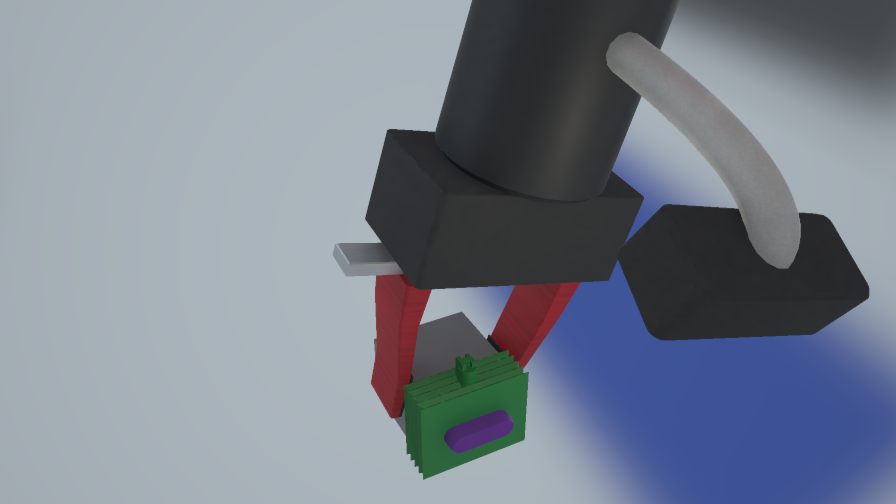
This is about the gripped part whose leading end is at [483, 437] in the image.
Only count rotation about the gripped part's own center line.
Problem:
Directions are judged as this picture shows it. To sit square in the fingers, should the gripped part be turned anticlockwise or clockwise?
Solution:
Clockwise

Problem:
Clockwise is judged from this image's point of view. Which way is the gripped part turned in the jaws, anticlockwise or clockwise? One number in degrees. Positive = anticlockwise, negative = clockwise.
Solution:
15
